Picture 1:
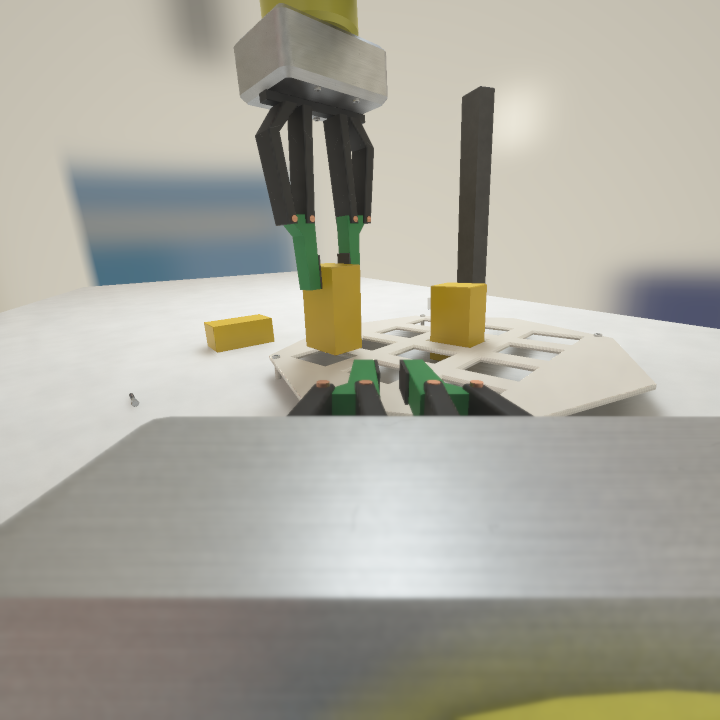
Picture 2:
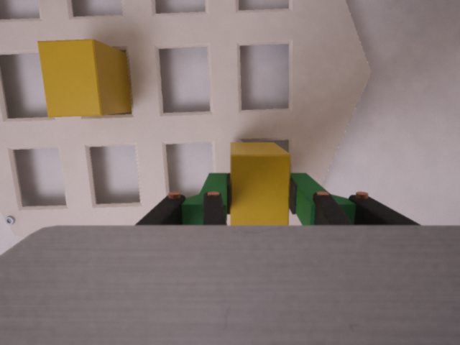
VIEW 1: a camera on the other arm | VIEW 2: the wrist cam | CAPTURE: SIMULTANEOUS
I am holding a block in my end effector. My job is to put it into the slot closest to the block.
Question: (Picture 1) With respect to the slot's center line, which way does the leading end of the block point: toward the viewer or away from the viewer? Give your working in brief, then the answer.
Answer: If it were straight, the block would be seen about 75° from end-on
It's seen about 73° from end-on
Its back end leans 75 - 73 = 2° toward the viewer, so its leading end points away from the viewer
=> Away
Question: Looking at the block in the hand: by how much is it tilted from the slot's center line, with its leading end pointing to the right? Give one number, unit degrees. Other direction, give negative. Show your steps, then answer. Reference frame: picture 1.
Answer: Leading end at [333, 347]
50 mm back along its center line: [331, 287]
If it were straight, that would be at [329, 287]
The difference has a component of 1.4 px to the right
At about 1.25 px/mm, that's 1.4 / 1.25 = 1.1 mm
Its back end leans asin(1.1 / 50) = 1° that way, so its leading end points to the left
=> -1
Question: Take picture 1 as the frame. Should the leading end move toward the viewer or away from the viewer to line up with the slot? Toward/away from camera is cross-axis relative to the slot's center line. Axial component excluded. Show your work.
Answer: Picture 1: leading end at [333, 347], slot at [323, 355]
Picture 2: leading end at [251, 170], slot at [266, 170]
Let g be the gap along the axis, d the offset away from picture 1's camera, and s the offset to the right in picture 1
s ≈ 9.0 mm
In picture 1 it looks 6.5 mm out along the axis: 0.96 g + 0.28 d = 6.5
In picture 2 it looks -8.8 mm across the axis (right is positive): -0.91 d - 0.42 s = -8.8
Solving: g = 5.2 mm, d = 5.5 mm
=> Toward
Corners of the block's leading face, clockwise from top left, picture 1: [307, 346], [332, 340], [360, 348], [335, 355]
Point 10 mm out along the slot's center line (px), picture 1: [322, 344]
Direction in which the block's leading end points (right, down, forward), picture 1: [0.02, 0.95, 0.32]
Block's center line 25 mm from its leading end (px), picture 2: [254, 177]
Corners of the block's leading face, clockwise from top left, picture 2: [231, 143], [272, 143], [271, 196], [231, 196]
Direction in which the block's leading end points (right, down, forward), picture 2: [0.00, -0.17, 0.98]
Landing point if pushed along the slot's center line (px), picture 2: [251, 168]
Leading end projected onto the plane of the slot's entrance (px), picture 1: [334, 353]
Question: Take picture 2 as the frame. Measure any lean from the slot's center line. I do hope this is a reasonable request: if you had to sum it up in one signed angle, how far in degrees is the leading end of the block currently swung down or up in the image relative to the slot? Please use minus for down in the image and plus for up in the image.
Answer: -2°
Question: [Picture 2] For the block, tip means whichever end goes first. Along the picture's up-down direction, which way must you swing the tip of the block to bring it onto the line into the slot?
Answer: Upward
